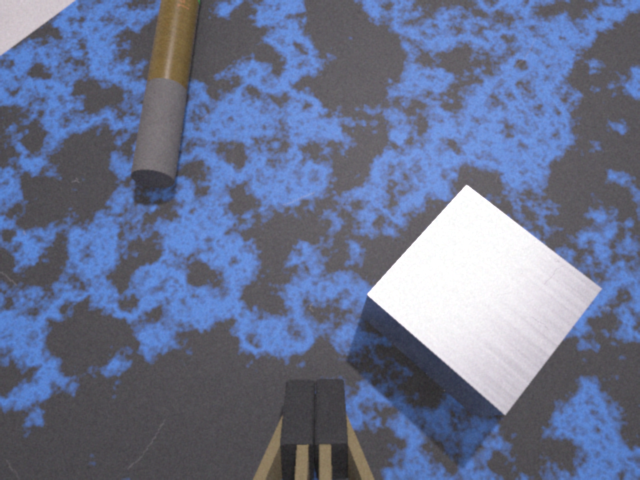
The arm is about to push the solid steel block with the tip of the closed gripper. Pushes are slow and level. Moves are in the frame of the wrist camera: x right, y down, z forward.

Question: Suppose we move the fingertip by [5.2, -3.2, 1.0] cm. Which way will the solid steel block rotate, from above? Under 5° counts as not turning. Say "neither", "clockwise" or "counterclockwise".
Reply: clockwise

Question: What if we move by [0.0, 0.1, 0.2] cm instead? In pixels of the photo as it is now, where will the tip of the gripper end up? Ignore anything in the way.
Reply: [315, 396]

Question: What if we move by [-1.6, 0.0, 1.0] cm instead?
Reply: [268, 387]
